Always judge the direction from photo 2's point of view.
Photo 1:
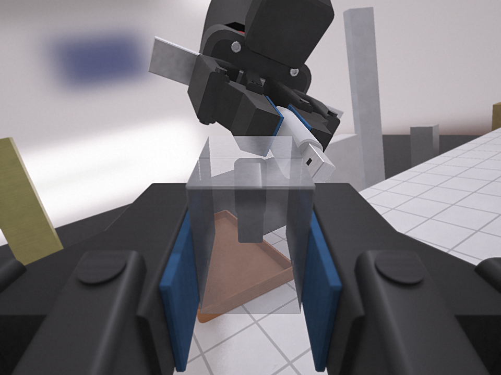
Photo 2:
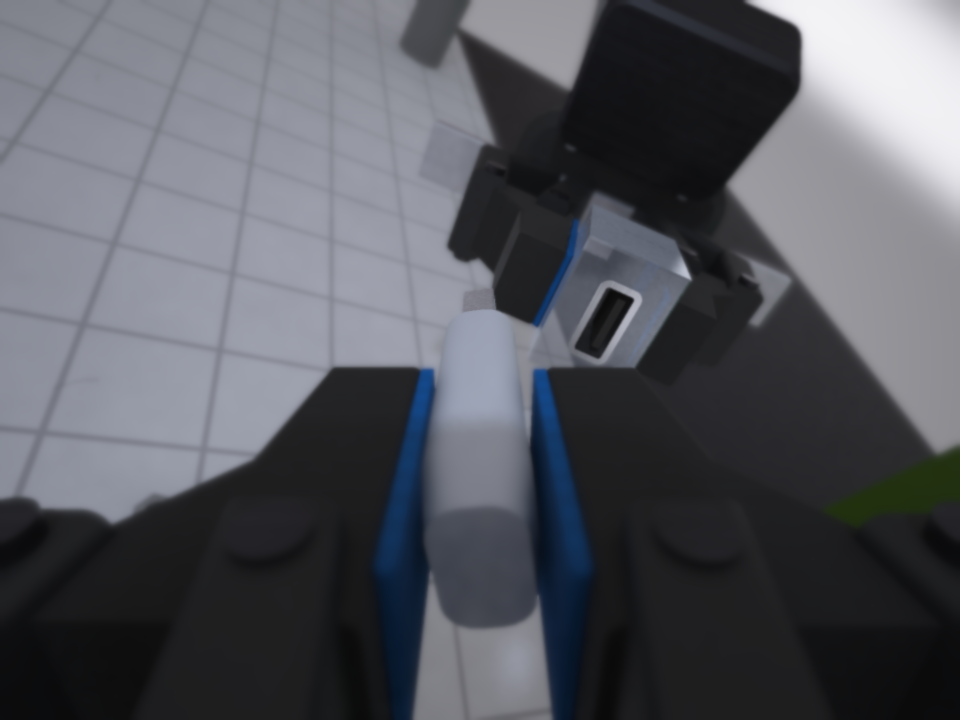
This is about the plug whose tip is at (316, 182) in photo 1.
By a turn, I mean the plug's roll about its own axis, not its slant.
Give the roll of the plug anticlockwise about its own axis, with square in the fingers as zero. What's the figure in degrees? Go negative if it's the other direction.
+8

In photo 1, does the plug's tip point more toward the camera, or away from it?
Toward
